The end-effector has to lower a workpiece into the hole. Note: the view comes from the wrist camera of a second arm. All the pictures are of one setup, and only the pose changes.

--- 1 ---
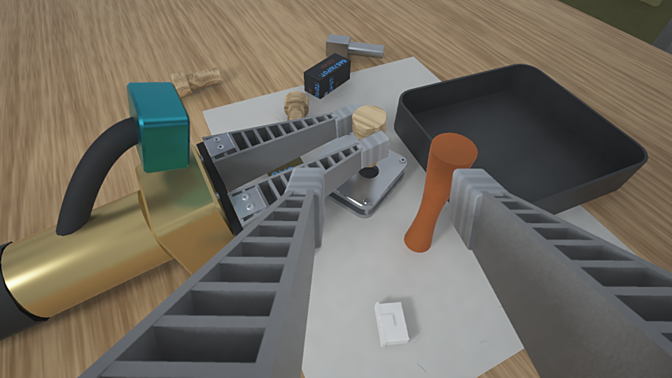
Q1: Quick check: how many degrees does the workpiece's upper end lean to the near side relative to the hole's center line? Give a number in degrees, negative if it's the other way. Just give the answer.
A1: 3

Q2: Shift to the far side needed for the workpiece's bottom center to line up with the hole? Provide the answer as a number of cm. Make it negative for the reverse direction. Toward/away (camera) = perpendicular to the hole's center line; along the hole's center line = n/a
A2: -0.35

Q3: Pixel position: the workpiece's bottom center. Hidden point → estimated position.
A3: [368, 160]

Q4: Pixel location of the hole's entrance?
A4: [368, 170]

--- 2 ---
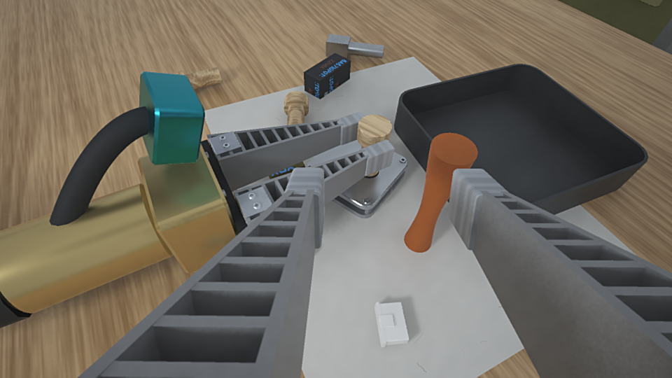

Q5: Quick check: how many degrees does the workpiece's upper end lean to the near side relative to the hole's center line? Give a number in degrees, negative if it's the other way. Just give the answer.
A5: 0

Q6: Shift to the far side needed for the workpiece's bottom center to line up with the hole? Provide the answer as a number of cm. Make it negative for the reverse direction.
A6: 0.00

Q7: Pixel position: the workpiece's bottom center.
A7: [368, 169]

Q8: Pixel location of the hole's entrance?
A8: [368, 170]

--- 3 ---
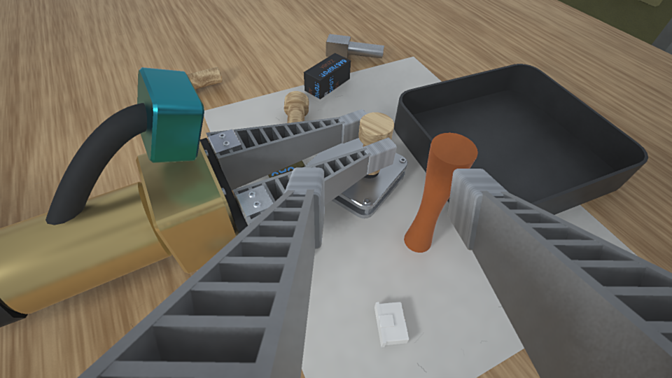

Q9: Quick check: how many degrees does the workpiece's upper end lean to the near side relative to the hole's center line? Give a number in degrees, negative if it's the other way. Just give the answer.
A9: 0

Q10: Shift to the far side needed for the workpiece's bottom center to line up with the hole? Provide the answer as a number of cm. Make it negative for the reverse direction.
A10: 0.14

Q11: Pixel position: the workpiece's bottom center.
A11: [370, 168]

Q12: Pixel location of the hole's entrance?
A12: [368, 170]

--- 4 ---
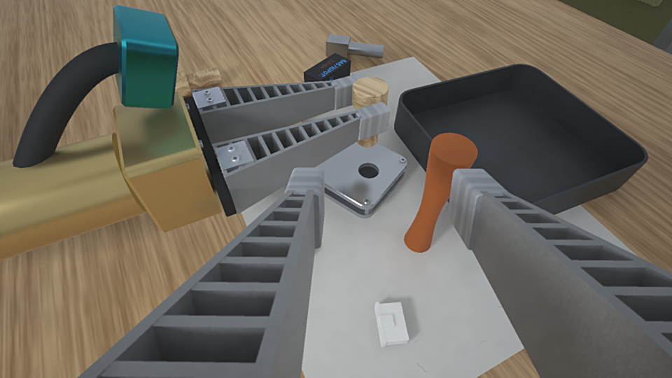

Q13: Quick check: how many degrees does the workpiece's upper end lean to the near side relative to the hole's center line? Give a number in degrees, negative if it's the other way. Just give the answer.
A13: -3

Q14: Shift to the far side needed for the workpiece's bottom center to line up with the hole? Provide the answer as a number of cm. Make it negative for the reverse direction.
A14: -0.40

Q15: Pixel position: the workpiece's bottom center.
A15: [367, 141]

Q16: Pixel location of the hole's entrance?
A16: [368, 170]

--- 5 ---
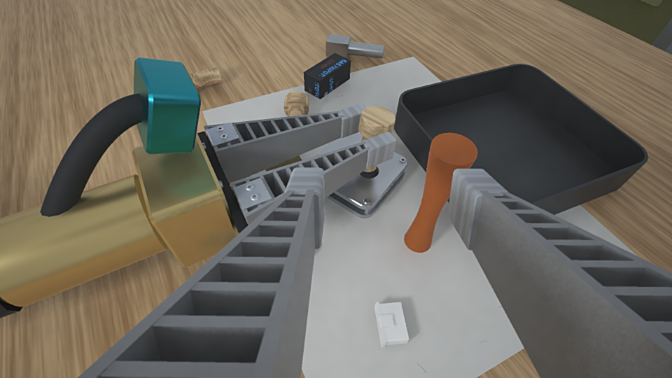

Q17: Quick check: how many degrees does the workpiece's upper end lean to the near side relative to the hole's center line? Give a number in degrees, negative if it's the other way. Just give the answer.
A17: -6

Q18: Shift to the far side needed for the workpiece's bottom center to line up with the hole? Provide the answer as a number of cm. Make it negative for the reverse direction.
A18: 0.41

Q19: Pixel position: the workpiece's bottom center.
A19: [366, 165]

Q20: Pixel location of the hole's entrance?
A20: [368, 170]

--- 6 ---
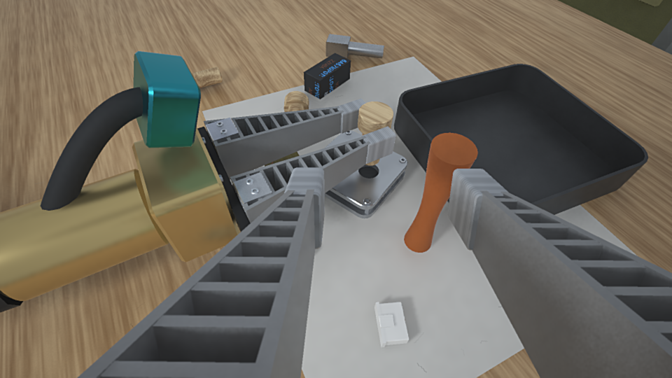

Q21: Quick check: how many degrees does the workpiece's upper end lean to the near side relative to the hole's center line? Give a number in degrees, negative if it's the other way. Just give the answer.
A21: 0

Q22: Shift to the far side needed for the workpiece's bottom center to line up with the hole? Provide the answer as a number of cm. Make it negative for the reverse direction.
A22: -0.28

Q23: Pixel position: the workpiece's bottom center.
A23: [369, 158]

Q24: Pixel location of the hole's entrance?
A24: [368, 170]

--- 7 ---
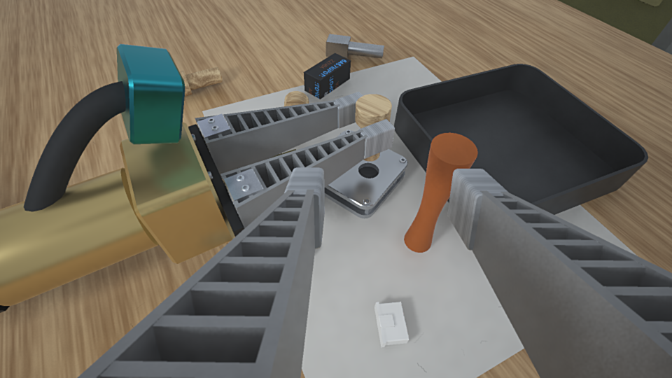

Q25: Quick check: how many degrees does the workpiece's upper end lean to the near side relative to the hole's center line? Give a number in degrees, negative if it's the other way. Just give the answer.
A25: 0

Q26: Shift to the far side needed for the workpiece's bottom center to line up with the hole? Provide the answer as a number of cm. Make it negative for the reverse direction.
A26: 0.20

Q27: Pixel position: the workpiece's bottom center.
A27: [369, 154]

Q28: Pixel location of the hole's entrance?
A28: [368, 170]

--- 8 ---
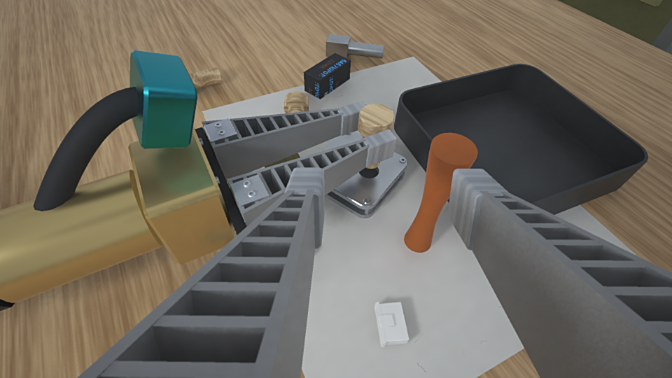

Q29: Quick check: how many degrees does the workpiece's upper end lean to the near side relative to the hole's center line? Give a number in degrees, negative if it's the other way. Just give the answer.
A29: 0

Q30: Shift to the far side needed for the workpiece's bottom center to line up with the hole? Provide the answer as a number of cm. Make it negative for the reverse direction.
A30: 0.16

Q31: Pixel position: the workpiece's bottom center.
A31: [369, 161]

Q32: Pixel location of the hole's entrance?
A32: [368, 170]
